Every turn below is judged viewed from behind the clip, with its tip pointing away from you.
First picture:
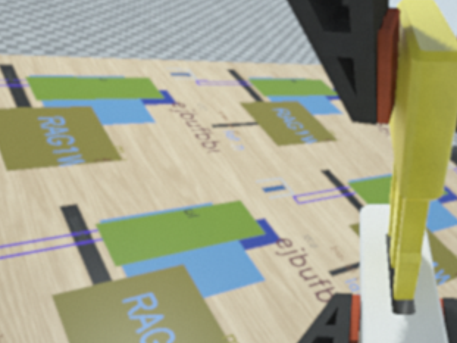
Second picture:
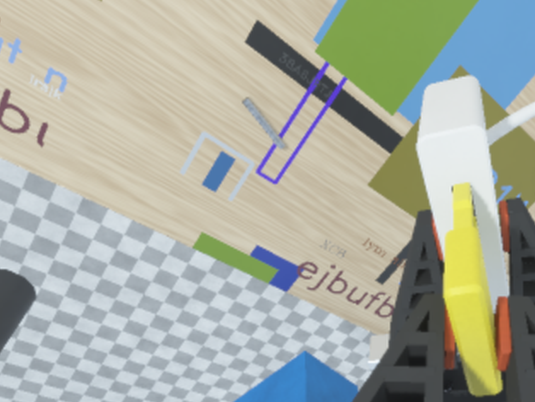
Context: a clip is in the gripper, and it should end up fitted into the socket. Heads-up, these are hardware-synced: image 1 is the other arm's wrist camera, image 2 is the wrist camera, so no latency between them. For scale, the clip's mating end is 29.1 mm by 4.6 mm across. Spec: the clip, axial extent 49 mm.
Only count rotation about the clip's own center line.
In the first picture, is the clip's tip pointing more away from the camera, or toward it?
Away

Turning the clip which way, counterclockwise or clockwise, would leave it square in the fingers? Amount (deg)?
Clockwise, 13°
